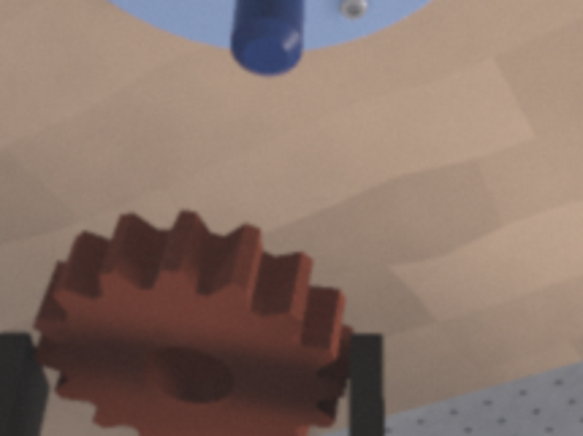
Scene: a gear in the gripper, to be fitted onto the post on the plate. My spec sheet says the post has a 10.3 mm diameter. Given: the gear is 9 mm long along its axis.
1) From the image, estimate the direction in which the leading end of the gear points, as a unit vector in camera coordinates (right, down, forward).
[0.12, -0.78, 0.61]
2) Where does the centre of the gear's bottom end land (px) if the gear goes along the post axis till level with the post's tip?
(231, 70)
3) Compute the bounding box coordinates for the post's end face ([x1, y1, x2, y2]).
[243, 38, 288, 74]
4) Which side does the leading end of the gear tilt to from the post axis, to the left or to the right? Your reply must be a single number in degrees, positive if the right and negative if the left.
6.3
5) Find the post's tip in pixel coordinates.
(265, 56)
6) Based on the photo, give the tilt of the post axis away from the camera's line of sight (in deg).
38.0
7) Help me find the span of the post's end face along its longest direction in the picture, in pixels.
45
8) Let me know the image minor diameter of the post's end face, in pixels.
36
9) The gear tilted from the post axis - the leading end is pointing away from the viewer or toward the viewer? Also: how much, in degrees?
1.0° toward
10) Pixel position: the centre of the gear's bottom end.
(203, 316)
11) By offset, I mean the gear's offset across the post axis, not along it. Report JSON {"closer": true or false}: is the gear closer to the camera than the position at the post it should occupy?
{"closer": false}
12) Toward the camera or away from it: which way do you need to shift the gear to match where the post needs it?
Toward
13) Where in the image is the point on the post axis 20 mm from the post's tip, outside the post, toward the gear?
(257, 154)
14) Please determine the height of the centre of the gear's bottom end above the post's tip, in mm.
44.9
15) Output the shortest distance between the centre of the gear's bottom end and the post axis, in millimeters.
5.4
